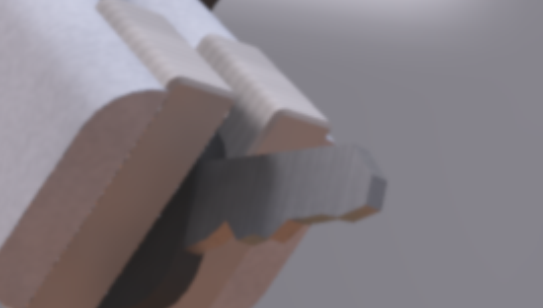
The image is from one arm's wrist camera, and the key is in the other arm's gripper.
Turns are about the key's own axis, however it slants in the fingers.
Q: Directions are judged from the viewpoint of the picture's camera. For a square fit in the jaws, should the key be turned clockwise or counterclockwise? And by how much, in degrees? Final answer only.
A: 6° counterclockwise
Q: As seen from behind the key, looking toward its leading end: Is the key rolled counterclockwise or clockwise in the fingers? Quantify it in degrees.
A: 6° counterclockwise
